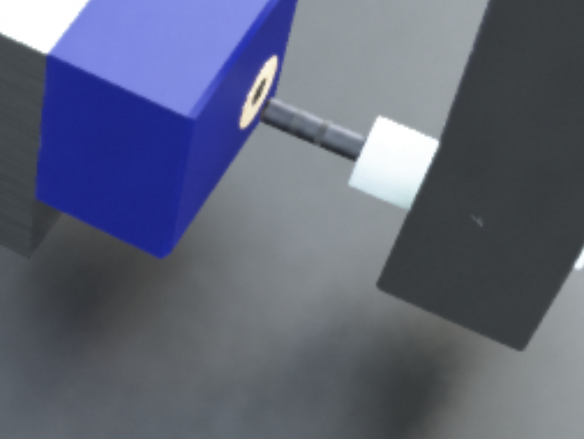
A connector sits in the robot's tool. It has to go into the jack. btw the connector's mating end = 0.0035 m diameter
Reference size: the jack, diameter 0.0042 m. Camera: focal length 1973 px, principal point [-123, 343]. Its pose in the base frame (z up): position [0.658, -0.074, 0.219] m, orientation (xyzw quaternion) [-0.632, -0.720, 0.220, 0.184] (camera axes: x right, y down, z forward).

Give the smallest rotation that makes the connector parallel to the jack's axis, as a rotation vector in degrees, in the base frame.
[3, -1, -4]
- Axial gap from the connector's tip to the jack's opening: 1.1 mm
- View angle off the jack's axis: 79°
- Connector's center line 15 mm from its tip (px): [371, 154]
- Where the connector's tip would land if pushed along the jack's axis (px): [255, 104]
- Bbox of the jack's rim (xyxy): [250, 77, 266, 106]
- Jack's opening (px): [258, 92]
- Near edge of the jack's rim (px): [255, 90]
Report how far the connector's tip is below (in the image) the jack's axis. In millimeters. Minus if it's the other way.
1.6
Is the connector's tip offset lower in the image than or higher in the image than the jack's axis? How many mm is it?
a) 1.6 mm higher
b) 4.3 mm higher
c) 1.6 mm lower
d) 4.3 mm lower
c
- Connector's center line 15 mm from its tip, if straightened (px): [369, 155]
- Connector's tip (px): [263, 108]
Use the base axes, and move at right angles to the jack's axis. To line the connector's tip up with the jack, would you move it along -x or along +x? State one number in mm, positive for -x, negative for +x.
0.0
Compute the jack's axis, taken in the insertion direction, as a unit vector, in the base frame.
[-0.42, -0.91, 0.00]
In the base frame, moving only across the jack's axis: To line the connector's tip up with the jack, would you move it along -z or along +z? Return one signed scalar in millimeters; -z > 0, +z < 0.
-2.6
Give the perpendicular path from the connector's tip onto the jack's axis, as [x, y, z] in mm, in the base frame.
[0.0, 0.0, 2.6]
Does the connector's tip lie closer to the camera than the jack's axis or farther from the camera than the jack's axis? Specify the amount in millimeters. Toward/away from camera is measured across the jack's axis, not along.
2.0 mm farther
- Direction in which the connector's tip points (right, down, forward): [-0.88, -0.42, 0.23]
